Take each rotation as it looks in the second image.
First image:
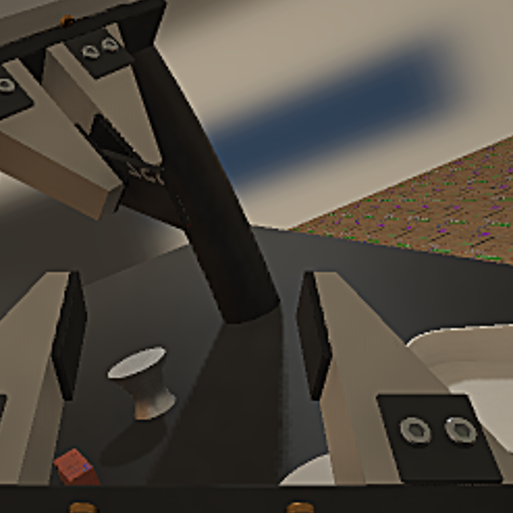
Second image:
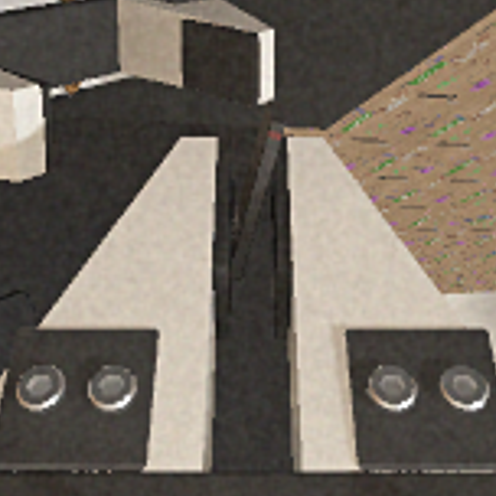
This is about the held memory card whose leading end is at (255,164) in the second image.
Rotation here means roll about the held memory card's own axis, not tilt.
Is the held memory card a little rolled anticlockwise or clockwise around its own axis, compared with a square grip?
Clockwise
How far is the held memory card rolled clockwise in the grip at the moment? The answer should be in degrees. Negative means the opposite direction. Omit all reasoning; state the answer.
16
